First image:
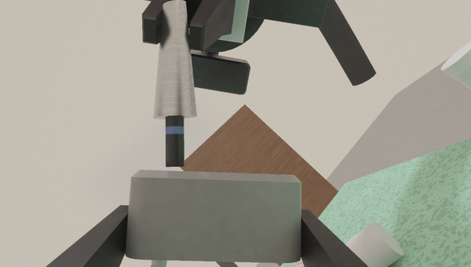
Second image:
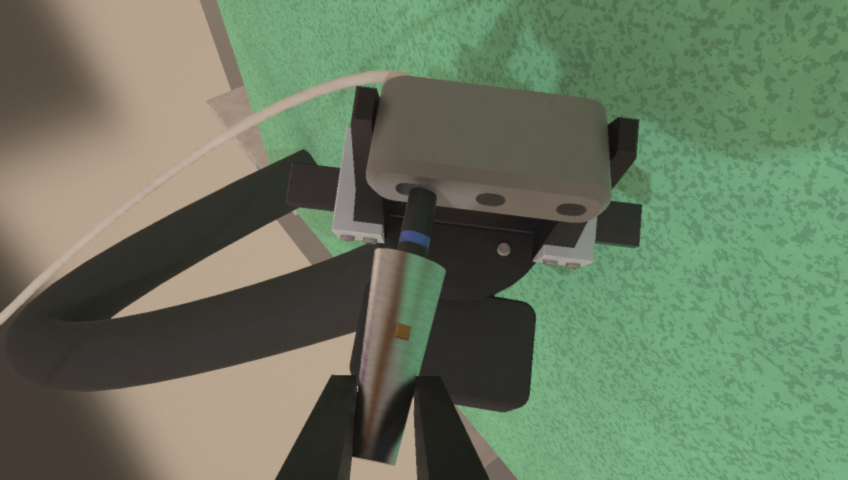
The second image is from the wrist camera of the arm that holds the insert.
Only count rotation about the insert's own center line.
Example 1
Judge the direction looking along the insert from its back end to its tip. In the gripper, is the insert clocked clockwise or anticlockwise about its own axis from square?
clockwise
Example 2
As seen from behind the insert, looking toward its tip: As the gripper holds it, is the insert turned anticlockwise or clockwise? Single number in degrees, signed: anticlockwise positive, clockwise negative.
-20
